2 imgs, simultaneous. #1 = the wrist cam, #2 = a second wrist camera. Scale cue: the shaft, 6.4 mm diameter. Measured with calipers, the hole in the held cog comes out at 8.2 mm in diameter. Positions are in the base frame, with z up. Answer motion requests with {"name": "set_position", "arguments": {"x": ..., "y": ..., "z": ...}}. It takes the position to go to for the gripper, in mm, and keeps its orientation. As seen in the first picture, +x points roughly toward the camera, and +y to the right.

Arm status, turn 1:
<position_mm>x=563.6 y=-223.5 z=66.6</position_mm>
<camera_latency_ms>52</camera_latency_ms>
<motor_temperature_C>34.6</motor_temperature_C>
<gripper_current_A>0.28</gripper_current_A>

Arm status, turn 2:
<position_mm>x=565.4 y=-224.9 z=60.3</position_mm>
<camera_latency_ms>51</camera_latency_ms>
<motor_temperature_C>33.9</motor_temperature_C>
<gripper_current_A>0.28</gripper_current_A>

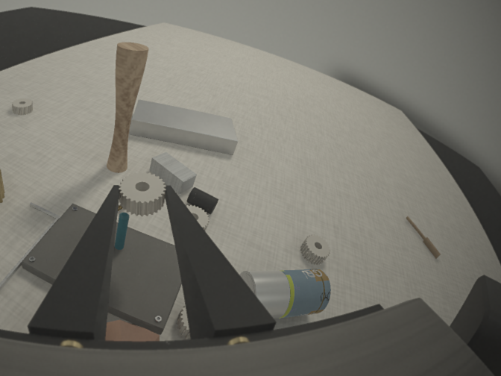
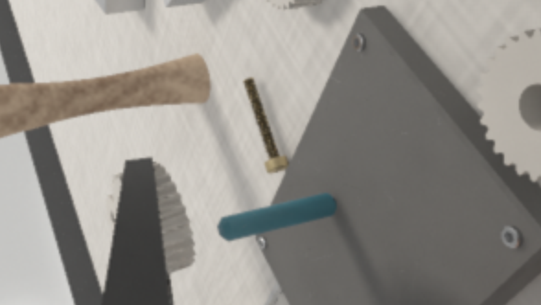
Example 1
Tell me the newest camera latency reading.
51 ms

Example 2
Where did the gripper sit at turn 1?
x=563.6 y=-223.5 z=66.6

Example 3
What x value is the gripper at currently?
565.4

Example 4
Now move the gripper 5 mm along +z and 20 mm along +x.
{"name": "set_position", "arguments": {"x": 585.4, "y": -224.9, "z": 65.3}}
